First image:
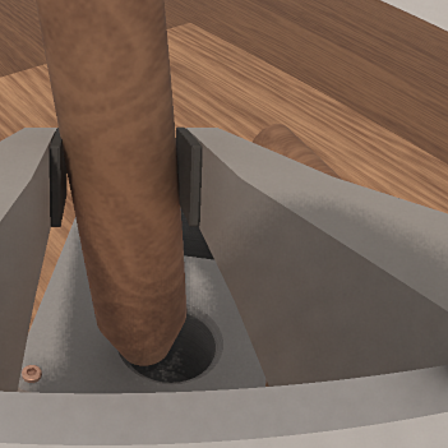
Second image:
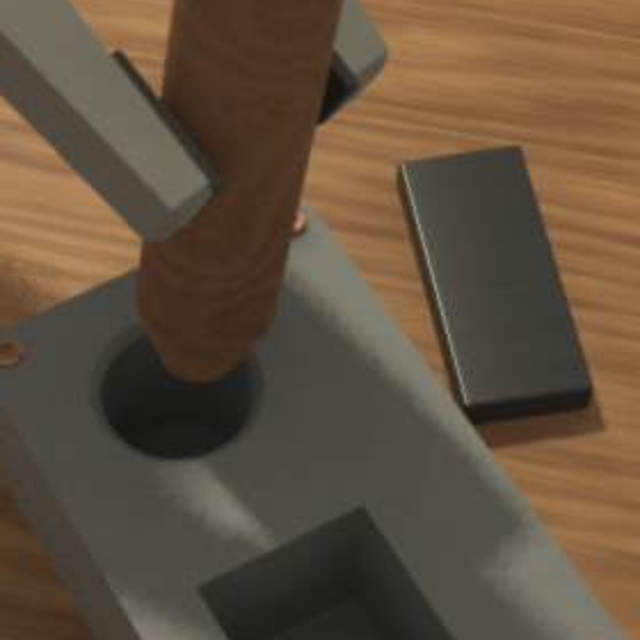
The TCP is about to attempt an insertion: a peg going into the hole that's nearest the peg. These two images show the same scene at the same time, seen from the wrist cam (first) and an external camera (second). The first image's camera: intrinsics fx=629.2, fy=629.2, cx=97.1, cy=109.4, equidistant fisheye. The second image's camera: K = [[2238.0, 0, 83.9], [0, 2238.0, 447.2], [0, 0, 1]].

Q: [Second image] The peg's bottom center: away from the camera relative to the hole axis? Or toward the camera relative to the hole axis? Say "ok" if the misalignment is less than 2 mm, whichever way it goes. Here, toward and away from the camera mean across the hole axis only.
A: away

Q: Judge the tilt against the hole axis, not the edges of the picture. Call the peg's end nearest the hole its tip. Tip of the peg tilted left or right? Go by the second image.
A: Left

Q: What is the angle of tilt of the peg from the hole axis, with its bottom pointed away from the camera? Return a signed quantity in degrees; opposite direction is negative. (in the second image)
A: -3

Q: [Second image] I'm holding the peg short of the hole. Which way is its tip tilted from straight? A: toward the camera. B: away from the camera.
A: A

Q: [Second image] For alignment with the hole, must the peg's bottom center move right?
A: no

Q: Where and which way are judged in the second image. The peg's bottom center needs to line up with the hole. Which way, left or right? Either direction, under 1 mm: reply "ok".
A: left
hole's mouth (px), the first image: (170, 340)
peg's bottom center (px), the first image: (145, 346)
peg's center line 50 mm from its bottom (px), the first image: (128, 212)
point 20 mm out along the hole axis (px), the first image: (176, 295)
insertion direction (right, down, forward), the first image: [0.00, 0.86, 0.52]
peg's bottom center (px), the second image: (197, 350)
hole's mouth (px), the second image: (176, 387)
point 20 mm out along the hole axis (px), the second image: (174, 324)
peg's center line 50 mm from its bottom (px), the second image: (229, 163)
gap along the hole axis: 1.1 mm
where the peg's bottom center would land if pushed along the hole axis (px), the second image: (197, 353)
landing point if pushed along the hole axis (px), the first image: (145, 348)
